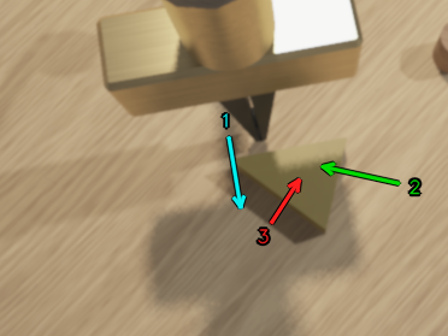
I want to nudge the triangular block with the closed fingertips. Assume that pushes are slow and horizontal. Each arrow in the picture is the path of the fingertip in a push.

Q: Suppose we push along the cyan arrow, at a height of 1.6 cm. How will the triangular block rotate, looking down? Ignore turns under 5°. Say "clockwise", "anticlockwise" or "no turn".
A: anticlockwise
